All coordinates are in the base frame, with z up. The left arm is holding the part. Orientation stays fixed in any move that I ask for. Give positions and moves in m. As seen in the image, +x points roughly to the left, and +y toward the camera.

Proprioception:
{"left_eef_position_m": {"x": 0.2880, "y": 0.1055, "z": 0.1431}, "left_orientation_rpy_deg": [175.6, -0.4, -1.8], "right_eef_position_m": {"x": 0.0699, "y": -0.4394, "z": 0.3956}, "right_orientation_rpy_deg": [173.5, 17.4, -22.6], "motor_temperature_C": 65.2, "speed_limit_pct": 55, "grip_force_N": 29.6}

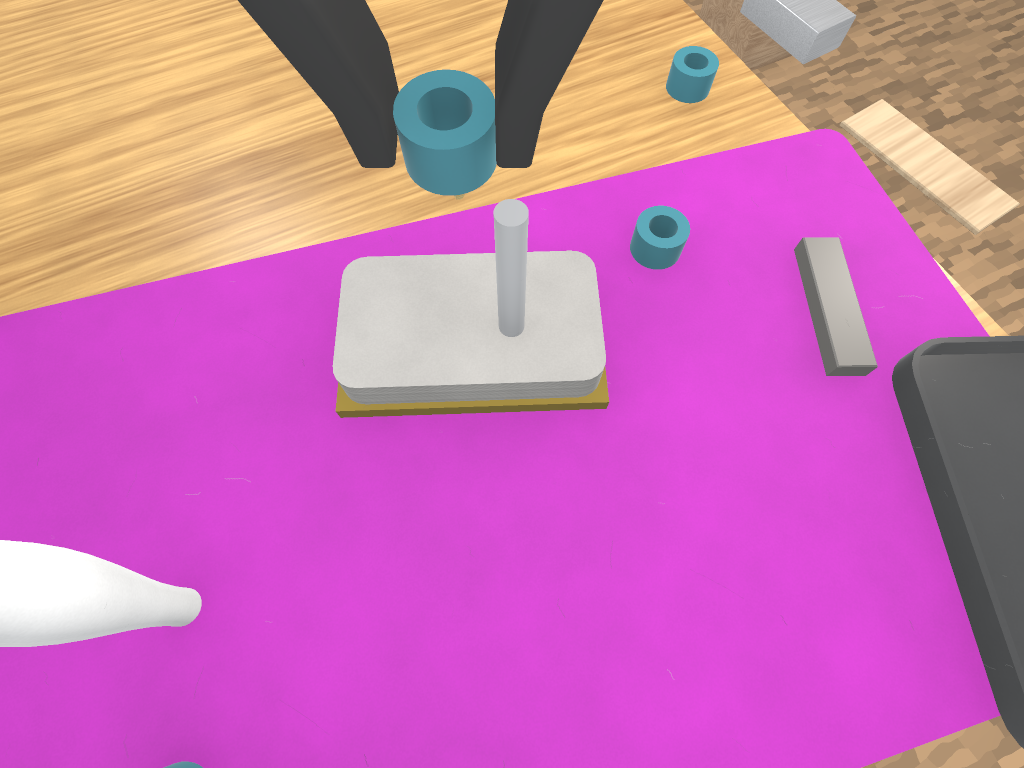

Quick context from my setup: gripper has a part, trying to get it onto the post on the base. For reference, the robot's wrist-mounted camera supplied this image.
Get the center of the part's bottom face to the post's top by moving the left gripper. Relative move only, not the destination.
{"x": -0.0154, "y": 0.0017, "z": -0.0194}
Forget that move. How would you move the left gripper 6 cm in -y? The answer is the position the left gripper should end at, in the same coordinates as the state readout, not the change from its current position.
{"x": 0.2880, "y": 0.0455, "z": 0.1431}
